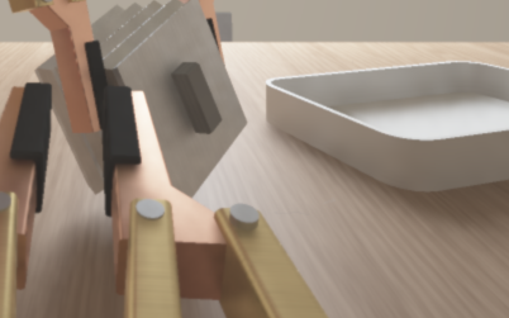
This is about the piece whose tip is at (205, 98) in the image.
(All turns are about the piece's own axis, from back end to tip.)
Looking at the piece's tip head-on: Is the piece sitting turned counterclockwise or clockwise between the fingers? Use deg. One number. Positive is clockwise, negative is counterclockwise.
-22

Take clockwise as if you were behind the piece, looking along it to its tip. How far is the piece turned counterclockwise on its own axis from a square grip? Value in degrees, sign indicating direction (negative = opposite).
-22
